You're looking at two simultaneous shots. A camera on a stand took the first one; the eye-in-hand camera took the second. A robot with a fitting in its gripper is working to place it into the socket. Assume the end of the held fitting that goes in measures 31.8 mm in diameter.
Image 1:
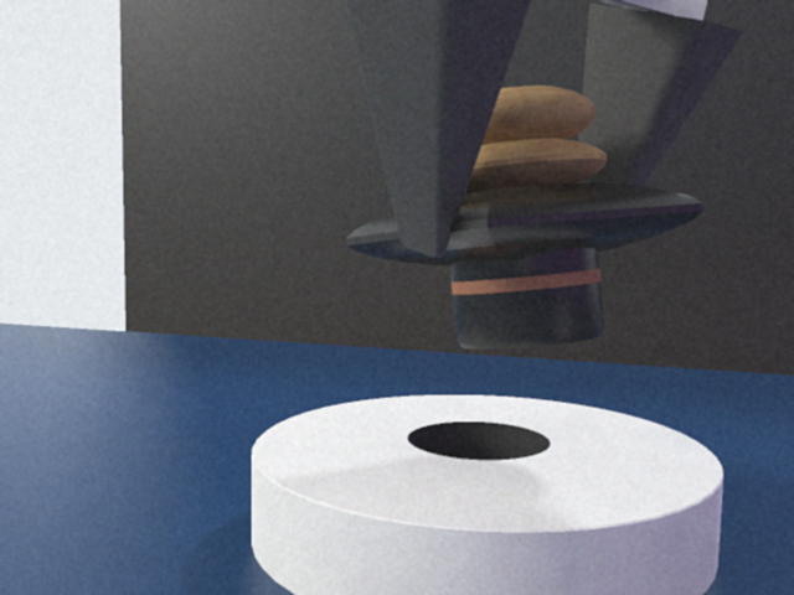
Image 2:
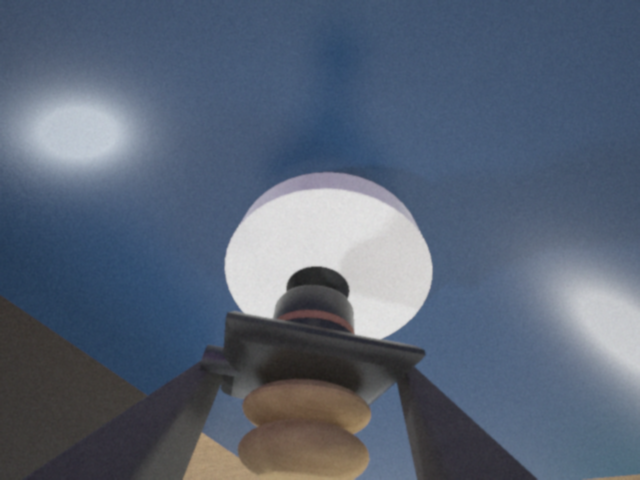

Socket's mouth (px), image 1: (478,439)
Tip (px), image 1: (530,340)
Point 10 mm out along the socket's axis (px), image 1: (479,396)
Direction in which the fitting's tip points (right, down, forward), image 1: [0.09, 0.99, 0.04]
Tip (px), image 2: (314,309)
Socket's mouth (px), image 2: (317,291)
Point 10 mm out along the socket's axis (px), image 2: (316,305)
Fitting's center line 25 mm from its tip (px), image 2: (309,371)
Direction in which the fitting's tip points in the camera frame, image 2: [0.05, -0.65, 0.76]
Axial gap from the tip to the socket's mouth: 0.0248 m
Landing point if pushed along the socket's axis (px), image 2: (318,270)
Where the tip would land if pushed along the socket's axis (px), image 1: (526,451)
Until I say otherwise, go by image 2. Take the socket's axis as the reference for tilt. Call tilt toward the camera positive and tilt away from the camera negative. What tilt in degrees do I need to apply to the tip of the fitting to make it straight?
-8°
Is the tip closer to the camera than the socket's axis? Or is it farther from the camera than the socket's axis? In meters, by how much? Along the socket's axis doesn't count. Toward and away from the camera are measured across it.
0.0133 m closer
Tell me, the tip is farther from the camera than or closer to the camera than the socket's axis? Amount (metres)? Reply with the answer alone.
0.0133 m closer
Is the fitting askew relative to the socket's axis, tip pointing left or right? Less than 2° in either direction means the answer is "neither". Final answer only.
neither
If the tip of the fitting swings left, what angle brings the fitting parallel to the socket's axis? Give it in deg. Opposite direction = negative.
-1
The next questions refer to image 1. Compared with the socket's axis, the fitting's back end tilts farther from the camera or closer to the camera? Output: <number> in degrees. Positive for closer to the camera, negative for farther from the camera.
-5
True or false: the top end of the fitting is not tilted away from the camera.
False
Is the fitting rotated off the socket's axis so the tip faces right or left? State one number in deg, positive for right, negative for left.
7
